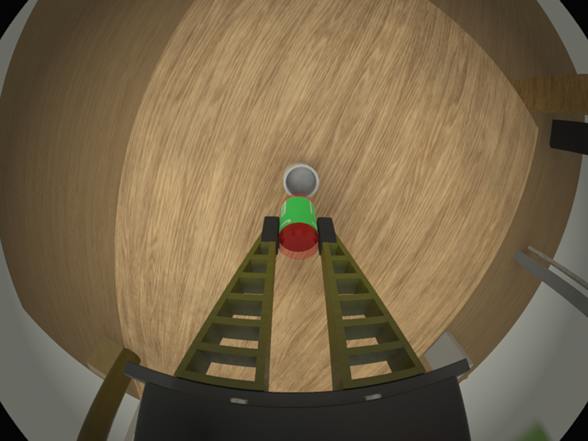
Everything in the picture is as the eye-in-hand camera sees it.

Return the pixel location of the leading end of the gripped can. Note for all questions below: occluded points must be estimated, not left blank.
x=297, y=206

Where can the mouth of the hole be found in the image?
x=301, y=182

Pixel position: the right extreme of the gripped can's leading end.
x=310, y=206

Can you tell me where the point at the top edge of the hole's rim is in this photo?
x=301, y=166

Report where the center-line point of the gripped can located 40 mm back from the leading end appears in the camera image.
x=298, y=247

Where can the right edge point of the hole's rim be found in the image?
x=316, y=182

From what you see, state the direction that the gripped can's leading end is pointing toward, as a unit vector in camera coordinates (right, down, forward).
[0.00, -0.60, 0.80]

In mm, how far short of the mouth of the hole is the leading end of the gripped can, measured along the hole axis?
Hard to tell from nearly end-on: probably 29 to 48 mm. A look from the side would settle it.

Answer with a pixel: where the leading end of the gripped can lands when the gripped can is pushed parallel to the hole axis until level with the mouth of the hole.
x=294, y=194

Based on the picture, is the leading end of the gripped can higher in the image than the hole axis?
No

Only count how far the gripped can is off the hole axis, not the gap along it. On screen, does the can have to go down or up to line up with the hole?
Up

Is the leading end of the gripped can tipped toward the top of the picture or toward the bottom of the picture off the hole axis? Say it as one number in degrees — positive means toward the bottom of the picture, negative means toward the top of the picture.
-19

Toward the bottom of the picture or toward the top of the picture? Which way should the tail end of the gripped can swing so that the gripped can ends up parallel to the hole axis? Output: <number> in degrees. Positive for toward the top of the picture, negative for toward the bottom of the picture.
19
